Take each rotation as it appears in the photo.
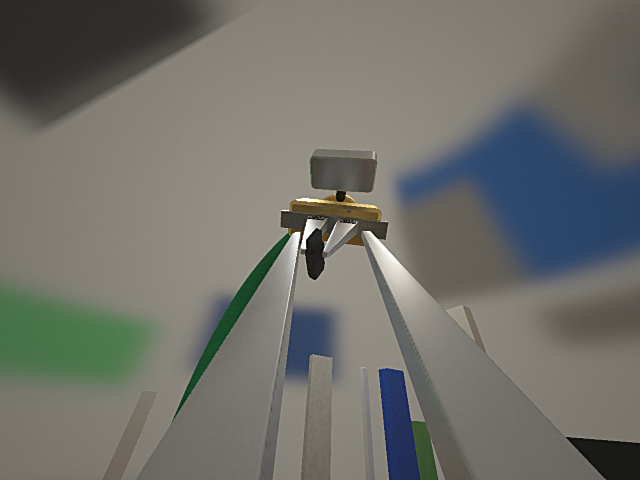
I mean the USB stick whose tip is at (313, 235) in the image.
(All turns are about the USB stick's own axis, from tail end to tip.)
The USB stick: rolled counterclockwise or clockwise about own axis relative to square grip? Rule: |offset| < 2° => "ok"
clockwise

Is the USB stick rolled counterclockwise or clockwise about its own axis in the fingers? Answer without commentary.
clockwise
